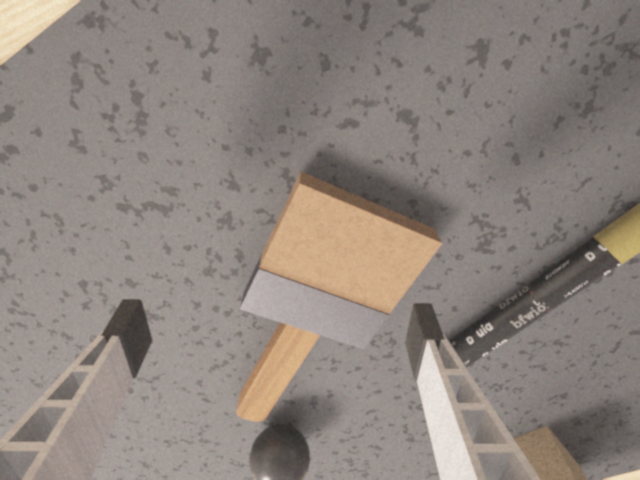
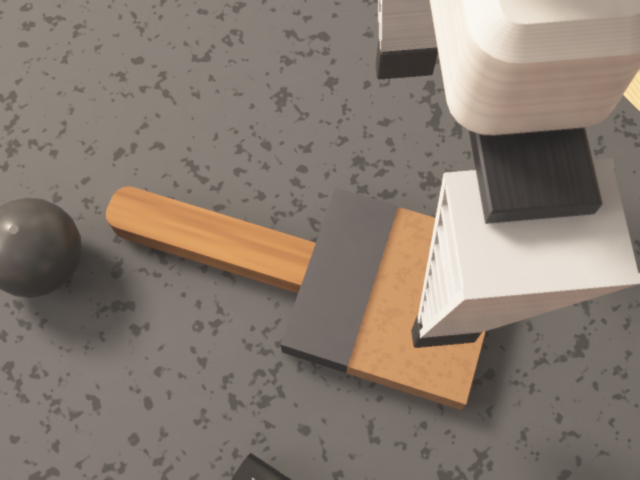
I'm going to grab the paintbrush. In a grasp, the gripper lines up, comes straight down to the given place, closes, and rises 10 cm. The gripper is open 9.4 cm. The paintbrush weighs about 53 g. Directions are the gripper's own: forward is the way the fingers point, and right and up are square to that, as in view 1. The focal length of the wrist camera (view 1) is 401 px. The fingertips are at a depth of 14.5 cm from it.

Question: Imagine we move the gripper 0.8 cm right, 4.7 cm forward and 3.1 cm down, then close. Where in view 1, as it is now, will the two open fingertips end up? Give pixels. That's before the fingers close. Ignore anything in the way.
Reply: (209, 298) and (396, 301)

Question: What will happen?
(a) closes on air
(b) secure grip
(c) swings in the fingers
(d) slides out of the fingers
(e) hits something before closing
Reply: b
